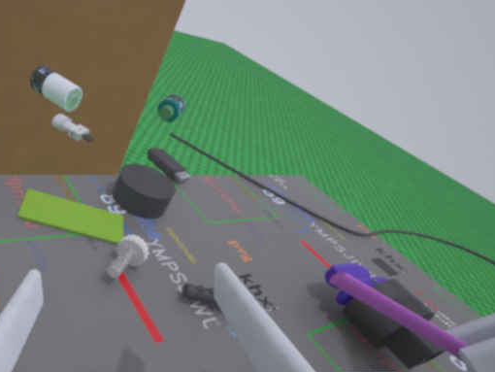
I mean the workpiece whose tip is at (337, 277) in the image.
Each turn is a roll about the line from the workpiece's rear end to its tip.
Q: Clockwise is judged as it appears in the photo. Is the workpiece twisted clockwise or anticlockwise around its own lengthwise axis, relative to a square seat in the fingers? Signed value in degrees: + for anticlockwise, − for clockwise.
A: -20
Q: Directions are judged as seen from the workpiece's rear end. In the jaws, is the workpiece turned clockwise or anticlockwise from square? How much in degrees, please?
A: 20 deg anticlockwise
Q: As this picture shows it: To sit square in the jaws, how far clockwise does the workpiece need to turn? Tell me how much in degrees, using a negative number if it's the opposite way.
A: -20
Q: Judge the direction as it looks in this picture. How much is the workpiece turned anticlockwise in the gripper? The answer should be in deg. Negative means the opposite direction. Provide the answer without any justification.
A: -20
